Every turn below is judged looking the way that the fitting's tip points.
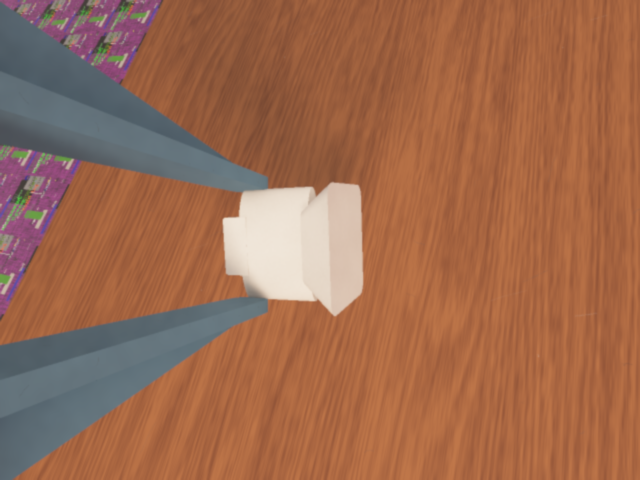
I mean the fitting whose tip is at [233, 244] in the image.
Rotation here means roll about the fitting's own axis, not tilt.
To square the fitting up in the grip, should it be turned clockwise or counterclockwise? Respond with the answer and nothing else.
Clockwise
